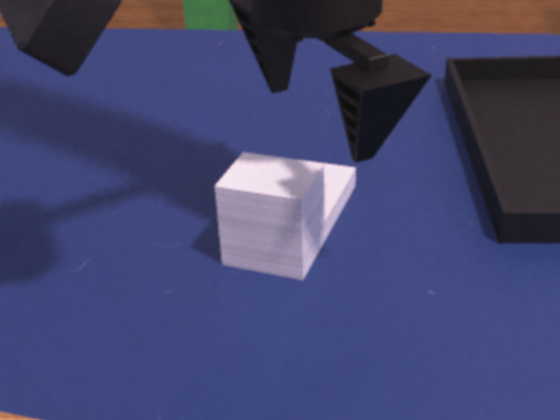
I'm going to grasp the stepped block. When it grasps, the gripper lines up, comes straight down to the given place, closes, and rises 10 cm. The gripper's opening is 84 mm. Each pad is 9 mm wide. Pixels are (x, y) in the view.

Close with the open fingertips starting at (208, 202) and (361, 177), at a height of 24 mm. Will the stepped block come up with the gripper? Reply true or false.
false
